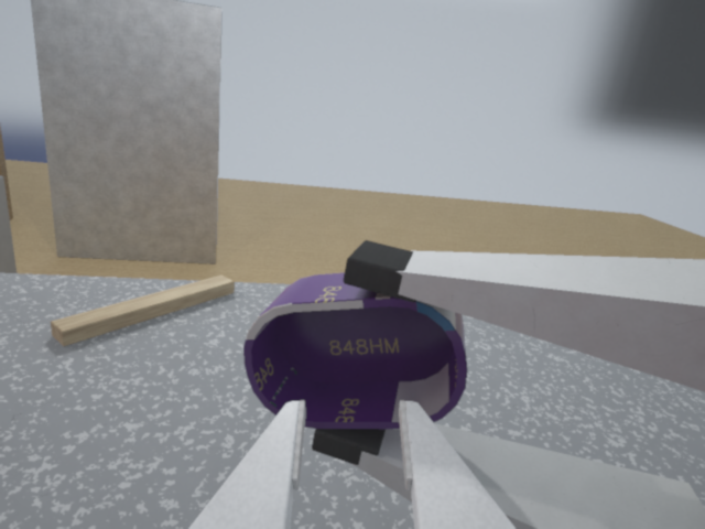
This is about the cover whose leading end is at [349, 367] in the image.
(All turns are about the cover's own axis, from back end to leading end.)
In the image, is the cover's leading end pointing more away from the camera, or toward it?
Toward
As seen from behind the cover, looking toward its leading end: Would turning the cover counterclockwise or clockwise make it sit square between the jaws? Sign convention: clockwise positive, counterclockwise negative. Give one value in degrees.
-19
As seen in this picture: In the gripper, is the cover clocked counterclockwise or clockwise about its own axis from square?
Counterclockwise
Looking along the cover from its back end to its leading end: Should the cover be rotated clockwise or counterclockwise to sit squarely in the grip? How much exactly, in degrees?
Counterclockwise, 19°
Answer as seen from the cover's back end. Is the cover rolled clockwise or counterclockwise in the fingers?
Clockwise
